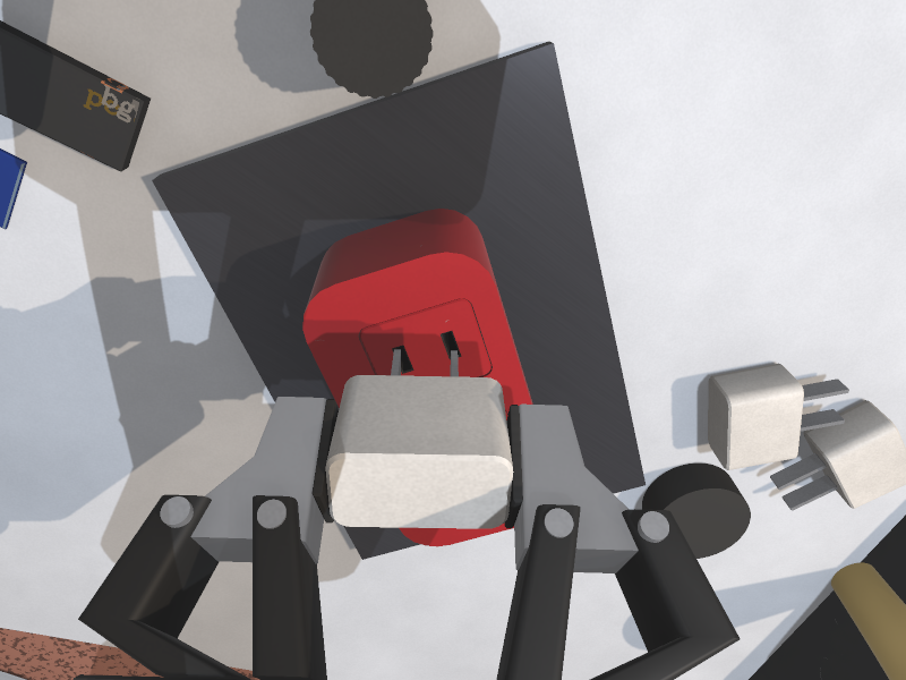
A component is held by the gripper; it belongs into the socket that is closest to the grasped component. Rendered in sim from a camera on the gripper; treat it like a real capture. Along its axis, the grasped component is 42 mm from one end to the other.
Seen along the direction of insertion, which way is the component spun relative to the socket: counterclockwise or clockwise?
It's spun clockwise.

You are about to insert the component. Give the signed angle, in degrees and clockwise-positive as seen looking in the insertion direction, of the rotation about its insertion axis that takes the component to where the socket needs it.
-19°

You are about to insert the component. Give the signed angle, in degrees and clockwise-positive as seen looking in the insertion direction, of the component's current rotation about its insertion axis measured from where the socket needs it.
+19°

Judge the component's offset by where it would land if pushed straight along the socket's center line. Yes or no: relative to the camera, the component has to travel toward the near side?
No

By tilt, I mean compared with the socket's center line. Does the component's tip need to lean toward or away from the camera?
It needs to lean away from the camera.

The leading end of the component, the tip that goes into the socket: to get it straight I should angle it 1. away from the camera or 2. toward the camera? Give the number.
1

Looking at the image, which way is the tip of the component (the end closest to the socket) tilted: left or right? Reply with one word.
right
